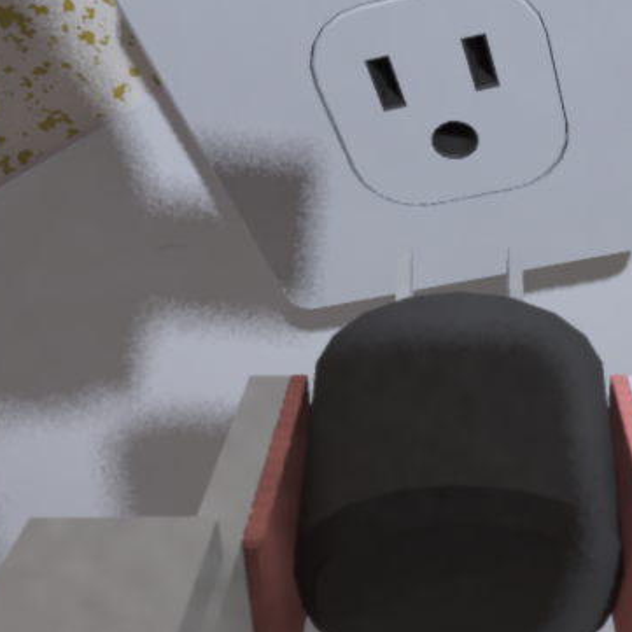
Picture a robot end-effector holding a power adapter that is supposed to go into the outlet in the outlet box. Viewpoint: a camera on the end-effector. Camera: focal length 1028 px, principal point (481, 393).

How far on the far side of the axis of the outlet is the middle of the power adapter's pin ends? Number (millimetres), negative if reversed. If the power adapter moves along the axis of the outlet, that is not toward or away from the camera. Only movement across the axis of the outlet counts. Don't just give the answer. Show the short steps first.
Tip at (459, 291), outlet at (443, 105)
Gap along the axis ≈ 27.0 mm
Pushed straight in, it lands at (459, 150)
Its miss has a component of 44.8 px away from the camera
Scale that way ≈ 6.03 px/mm
Offset = 44.8 / 6.03 = 7.4 mm
=> 7.4

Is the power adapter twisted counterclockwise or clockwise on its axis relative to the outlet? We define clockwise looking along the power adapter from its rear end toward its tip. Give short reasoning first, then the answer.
Across its tip, its midline runs from (401, 291) to (517, 291)
Matched to the outlet, that would run from (404, 301) to (516, 281)
So it's rolled about 15° clockwise
=> Clockwise
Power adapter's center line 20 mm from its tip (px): (459, 422)
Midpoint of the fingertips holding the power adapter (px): (459, 460)
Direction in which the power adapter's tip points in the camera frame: [-0.01, -0.79, 0.62]
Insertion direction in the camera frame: [-0.01, -0.79, 0.62]
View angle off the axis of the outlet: 36°
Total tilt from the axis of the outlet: 0°
